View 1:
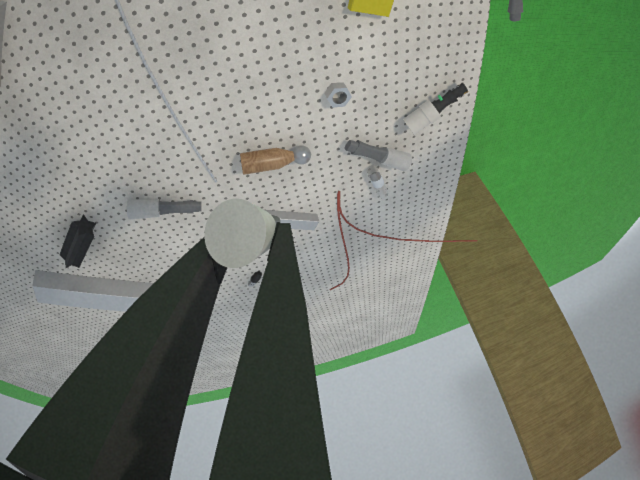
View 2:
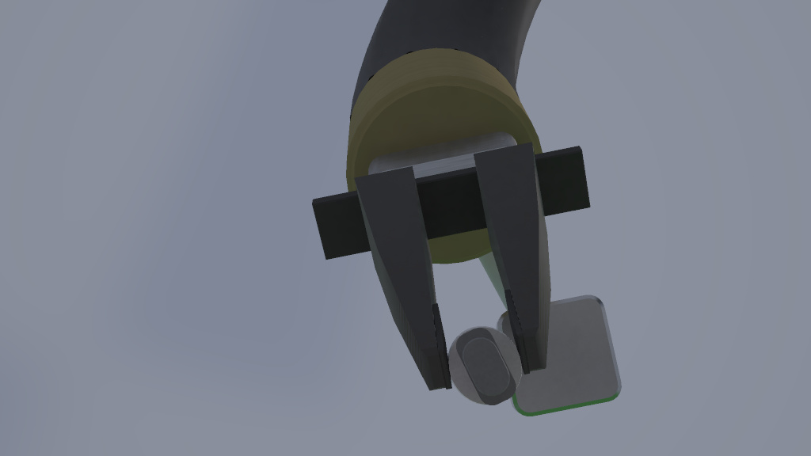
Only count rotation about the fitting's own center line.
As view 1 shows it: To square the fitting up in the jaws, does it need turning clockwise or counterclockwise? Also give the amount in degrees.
15° counterclockwise

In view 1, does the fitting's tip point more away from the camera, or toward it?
Away
